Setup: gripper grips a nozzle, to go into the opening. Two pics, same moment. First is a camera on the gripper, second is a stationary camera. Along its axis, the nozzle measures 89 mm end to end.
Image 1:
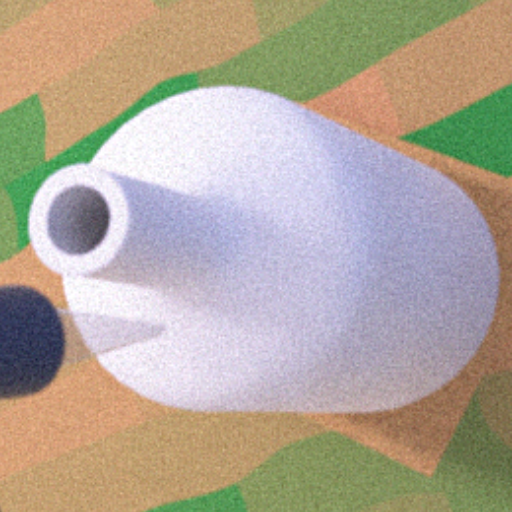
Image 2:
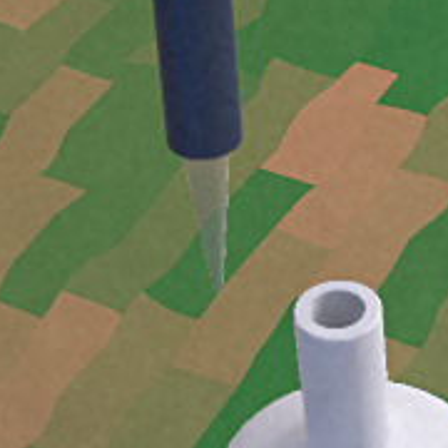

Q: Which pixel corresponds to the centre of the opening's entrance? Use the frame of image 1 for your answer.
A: (77, 220)
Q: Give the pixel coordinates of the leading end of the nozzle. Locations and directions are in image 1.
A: (160, 329)
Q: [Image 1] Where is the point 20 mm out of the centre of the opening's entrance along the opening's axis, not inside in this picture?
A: (5, 204)
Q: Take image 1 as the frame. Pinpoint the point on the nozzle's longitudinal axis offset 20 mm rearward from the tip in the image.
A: (74, 336)
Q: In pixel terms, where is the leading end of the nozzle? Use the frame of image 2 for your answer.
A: (218, 290)
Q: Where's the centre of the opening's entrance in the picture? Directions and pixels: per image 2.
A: (337, 309)
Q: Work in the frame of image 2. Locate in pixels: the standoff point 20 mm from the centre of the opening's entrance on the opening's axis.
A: (329, 225)
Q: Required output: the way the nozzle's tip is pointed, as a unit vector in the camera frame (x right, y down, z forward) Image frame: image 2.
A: [0.07, 0.78, 0.62]
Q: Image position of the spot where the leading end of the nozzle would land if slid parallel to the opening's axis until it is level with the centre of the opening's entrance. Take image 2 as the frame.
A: (220, 305)
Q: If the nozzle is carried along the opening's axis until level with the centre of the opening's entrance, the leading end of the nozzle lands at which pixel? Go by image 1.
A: (172, 330)
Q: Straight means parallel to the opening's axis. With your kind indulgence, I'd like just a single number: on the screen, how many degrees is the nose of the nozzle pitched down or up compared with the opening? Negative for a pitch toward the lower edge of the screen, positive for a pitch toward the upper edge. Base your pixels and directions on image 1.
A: +6°
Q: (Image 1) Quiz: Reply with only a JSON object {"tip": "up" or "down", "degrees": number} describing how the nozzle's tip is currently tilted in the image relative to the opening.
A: {"tip": "up", "degrees": 6}
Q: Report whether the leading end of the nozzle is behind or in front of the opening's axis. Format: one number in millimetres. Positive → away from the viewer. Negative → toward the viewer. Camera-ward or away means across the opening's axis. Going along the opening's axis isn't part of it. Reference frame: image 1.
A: -17.0
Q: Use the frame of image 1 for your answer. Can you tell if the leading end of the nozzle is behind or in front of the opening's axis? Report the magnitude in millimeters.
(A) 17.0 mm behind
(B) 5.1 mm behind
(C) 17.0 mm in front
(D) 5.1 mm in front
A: C
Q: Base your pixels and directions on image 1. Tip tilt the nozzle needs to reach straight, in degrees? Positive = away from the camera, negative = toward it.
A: +5°
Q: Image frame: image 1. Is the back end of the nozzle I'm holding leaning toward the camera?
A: No.
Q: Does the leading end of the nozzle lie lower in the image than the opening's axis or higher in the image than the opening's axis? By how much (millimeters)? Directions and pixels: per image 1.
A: 12.7 mm lower
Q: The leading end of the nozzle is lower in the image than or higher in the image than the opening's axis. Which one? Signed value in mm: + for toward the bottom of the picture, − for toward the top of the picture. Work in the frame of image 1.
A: 12.7
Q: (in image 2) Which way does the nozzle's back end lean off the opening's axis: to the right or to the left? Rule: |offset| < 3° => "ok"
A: ok
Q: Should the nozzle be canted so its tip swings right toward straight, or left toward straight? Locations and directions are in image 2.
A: Right
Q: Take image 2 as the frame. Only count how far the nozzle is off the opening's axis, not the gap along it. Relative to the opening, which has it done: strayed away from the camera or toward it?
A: away
